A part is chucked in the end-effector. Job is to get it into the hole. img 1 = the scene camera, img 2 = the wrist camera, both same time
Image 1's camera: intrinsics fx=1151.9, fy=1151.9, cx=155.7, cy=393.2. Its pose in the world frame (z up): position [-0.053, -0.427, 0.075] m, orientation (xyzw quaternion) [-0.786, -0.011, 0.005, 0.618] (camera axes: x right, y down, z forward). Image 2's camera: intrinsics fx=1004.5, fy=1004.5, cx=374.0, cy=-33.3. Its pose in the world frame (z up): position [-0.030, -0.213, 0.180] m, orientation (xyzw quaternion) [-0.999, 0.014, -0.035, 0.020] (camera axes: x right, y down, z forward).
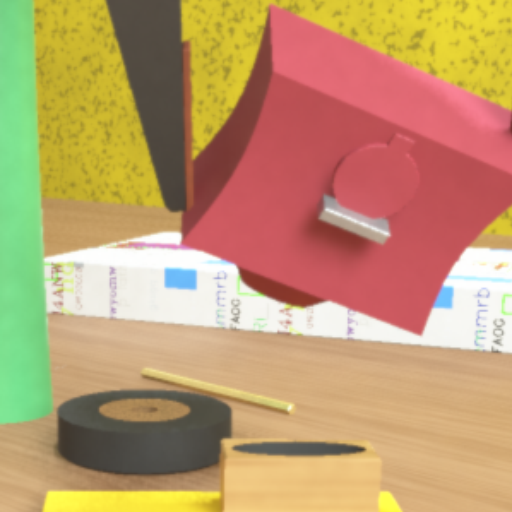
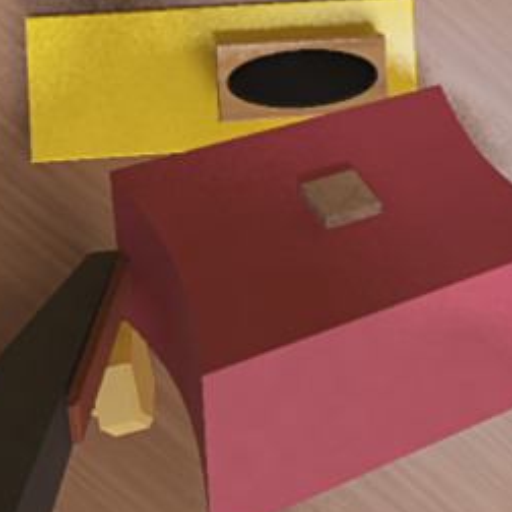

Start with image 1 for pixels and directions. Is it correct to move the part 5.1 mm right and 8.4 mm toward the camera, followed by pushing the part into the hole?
Not yet. That move goes the wrong way. Swing the part's rear end 26° left and 27° away from the camera, pivoting on its tip. Roll it 3° clockwise, as seen from its rear end. Move the part 5.1 mm right and 8.4 mm away from the camera. Then slide it straight in.
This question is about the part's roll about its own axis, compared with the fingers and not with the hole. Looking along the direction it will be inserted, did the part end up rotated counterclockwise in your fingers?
No
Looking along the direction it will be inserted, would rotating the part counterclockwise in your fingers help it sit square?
Yes
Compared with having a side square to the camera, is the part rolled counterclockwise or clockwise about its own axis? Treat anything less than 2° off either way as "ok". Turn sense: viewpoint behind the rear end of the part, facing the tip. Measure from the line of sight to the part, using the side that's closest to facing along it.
Counterclockwise
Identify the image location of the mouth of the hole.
[298, 448]
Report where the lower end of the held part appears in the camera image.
[275, 292]
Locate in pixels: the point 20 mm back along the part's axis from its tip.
[332, 201]
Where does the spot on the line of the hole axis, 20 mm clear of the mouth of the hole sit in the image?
[302, 340]
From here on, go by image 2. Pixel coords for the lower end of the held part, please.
[259, 155]
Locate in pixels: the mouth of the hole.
[302, 78]
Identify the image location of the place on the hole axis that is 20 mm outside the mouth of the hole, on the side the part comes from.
[302, 88]
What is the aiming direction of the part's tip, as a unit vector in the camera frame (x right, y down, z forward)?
[-0.46, -0.40, 0.79]
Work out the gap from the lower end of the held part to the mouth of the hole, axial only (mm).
29.8
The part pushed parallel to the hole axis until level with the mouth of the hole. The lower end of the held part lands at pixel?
[267, 128]
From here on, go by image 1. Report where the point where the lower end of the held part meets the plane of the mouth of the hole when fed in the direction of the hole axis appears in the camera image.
[270, 460]
